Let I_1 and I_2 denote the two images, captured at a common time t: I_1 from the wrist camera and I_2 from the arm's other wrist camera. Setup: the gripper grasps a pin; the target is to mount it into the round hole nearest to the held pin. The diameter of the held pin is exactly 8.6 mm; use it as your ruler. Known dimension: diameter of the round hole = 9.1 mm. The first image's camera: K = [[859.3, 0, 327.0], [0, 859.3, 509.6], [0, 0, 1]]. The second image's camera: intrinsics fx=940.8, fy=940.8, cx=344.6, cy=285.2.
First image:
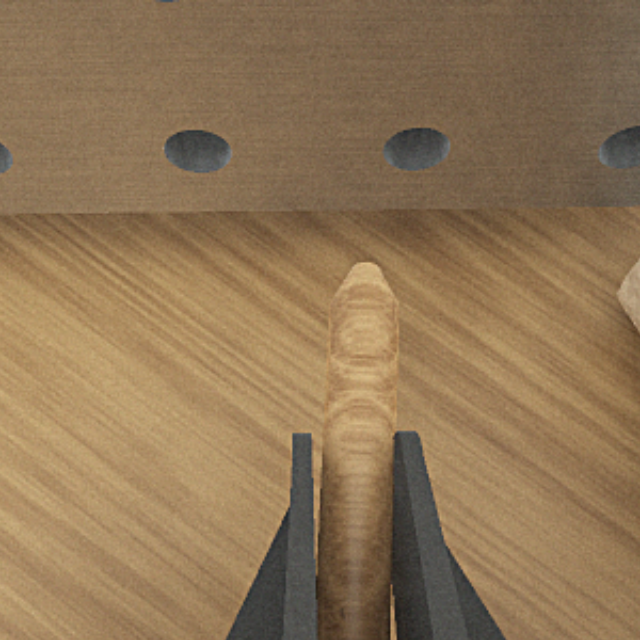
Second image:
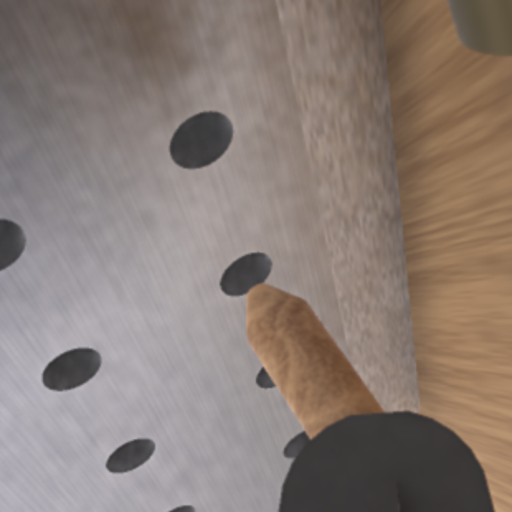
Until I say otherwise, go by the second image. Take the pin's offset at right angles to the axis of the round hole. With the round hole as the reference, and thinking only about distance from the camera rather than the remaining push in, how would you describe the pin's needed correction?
Closer to the camera

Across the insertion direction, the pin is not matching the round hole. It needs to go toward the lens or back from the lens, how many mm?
Toward the lens, 6.8 mm.

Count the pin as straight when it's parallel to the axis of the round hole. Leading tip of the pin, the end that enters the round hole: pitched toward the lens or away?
Toward the lens
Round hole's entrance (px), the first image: [416, 149]
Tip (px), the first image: [365, 269]
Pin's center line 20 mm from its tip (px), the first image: [360, 420]
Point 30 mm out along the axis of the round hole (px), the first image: [427, 355]
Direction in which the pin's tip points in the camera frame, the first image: [0.05, -0.97, 0.24]
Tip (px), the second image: [257, 292]
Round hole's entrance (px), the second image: [201, 140]
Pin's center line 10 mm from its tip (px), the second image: [298, 352]
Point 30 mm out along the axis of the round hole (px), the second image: [318, 295]
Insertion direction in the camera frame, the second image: [-0.52, -0.66, 0.54]
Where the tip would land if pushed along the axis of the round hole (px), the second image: [188, 194]
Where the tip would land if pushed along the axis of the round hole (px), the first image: [360, 130]
